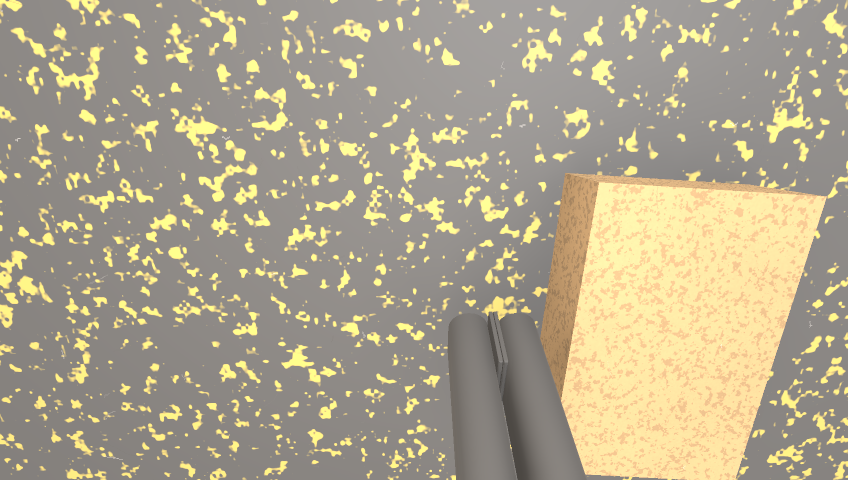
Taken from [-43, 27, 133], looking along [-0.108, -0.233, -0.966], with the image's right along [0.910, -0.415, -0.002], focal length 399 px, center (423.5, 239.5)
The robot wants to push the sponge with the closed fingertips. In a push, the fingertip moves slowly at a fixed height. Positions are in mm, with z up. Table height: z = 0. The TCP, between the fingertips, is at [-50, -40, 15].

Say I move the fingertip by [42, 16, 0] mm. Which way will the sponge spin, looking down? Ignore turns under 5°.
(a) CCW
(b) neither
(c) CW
c

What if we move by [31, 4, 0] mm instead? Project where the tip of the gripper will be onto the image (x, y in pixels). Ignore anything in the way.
[577, 290]

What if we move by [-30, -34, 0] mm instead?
[447, 448]
